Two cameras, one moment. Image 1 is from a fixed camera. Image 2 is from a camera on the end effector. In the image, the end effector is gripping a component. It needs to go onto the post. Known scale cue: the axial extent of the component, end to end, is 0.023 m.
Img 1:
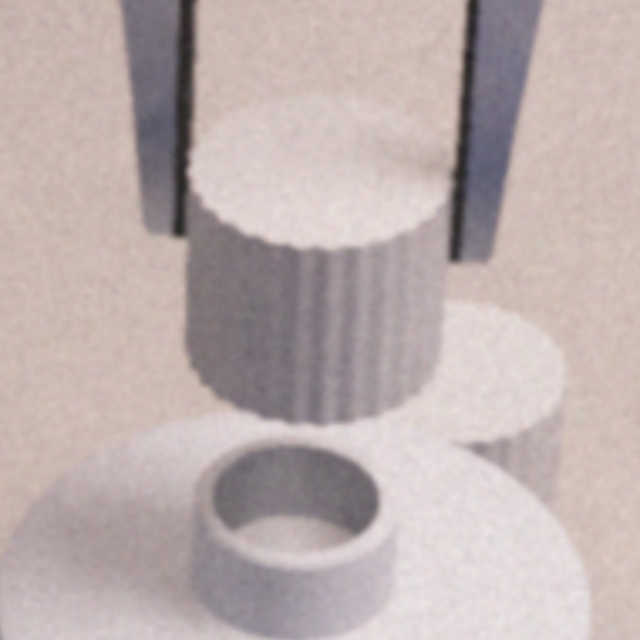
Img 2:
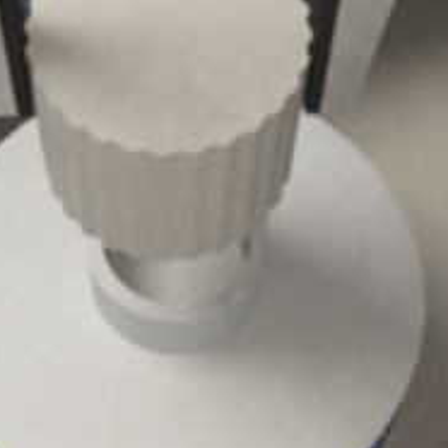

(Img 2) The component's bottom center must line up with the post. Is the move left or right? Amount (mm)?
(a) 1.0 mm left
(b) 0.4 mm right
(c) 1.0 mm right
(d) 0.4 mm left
c
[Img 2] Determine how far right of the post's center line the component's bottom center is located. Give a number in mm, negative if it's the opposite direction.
-1.0
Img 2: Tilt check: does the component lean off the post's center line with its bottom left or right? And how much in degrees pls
0 degrees
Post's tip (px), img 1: (296, 498)
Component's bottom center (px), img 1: (312, 347)
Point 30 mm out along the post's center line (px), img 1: (306, 277)
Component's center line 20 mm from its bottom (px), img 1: (319, 192)
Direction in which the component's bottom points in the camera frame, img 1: [0.02, 0.75, 0.67]
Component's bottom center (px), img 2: (167, 150)
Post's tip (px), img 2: (176, 236)
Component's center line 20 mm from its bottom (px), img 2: (167, 47)
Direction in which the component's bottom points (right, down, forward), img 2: [0.02, 0.46, 0.89]
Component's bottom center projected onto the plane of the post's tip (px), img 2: (168, 236)
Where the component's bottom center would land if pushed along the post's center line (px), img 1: (305, 499)
